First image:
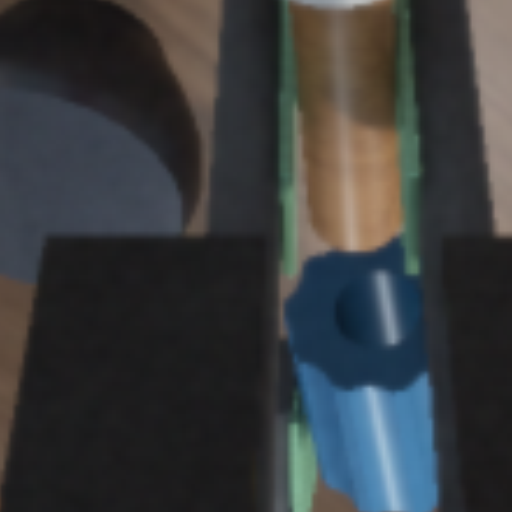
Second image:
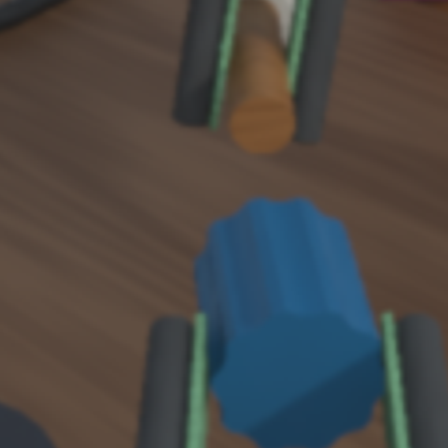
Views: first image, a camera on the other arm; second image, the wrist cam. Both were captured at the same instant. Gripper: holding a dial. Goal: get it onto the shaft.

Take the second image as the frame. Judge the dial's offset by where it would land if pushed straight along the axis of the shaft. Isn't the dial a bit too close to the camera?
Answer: No

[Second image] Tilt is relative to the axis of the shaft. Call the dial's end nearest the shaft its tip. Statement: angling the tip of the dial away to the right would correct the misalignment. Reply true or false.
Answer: true

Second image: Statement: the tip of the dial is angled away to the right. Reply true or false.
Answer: false

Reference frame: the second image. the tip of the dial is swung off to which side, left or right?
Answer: left
